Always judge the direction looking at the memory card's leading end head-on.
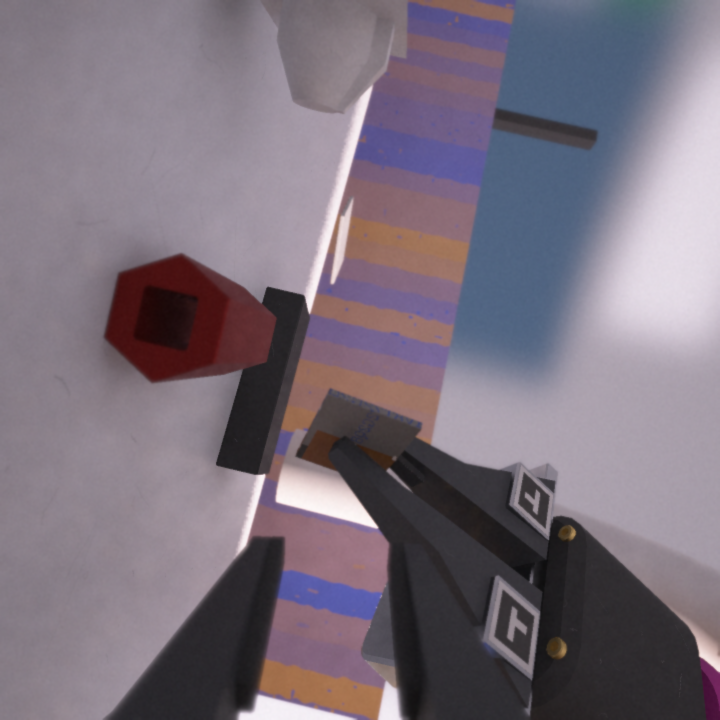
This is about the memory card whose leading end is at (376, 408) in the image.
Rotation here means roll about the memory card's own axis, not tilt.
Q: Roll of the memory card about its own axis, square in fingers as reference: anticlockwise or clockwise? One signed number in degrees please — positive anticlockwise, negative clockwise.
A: +12
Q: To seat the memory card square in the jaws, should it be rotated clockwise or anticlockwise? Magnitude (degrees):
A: 12° clockwise
